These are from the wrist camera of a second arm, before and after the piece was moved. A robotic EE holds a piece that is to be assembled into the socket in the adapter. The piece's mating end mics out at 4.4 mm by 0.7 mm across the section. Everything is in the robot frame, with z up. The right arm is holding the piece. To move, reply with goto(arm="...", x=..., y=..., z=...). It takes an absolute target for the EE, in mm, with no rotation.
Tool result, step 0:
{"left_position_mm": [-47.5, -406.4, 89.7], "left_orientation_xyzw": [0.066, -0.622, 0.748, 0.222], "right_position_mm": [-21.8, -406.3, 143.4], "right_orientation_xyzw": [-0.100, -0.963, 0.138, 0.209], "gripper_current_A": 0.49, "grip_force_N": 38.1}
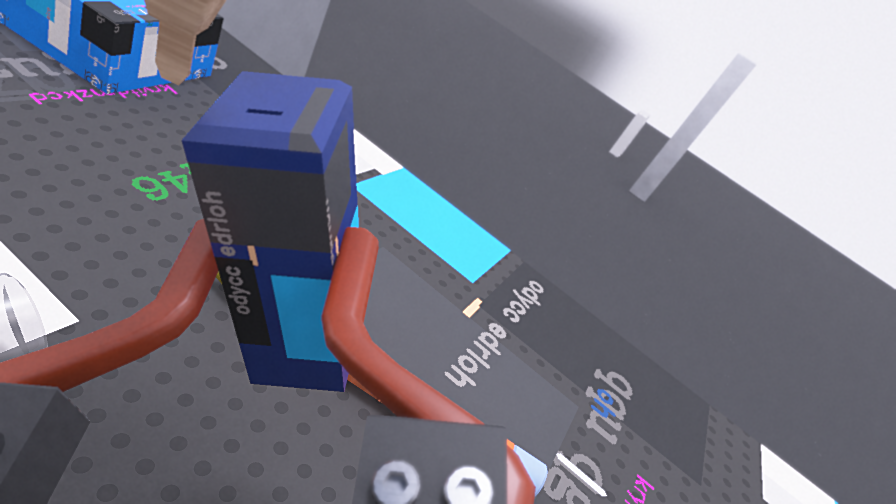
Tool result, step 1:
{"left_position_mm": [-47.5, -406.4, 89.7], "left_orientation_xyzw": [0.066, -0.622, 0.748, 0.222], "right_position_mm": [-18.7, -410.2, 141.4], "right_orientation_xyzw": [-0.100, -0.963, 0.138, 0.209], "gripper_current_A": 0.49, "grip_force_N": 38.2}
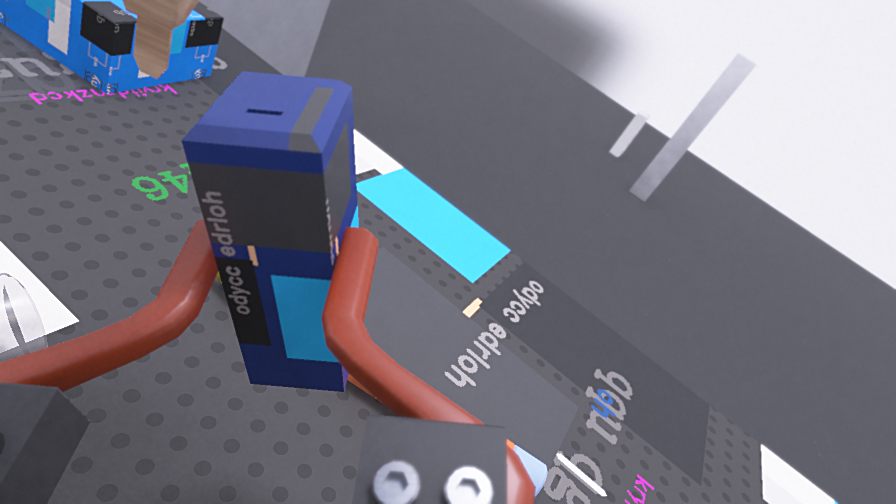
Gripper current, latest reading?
0.49 A
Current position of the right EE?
[-18.7, -410.2, 141.4]
